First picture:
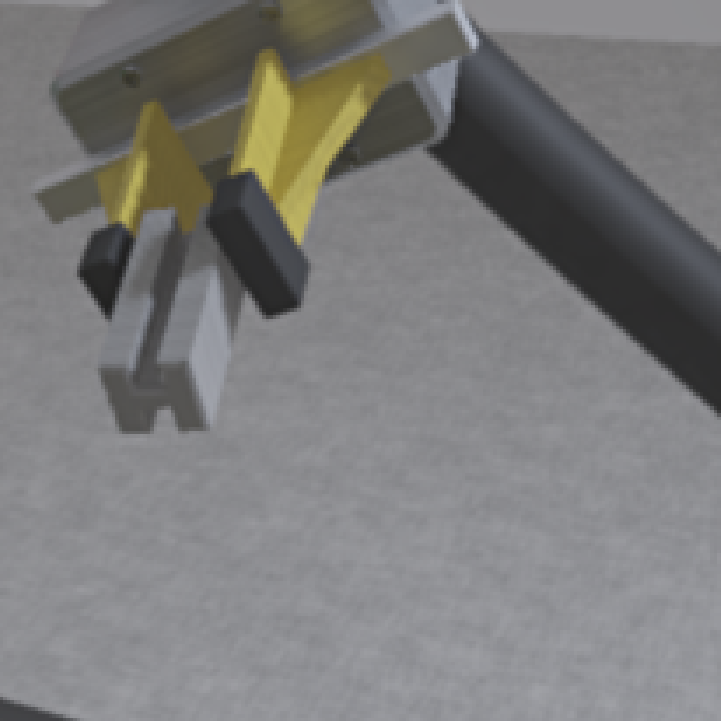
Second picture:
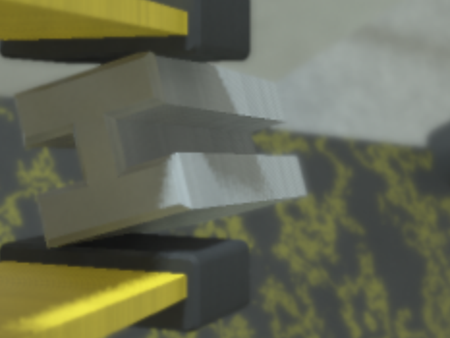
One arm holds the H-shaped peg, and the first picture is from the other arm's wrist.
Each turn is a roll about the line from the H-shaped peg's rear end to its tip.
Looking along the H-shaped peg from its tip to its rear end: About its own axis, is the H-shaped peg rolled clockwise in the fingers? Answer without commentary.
yes
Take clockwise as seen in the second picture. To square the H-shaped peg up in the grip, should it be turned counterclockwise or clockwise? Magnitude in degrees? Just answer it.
16 deg clockwise
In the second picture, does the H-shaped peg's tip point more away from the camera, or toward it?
away
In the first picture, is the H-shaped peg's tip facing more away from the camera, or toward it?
toward
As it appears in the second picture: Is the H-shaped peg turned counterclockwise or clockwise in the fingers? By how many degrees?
16 deg counterclockwise
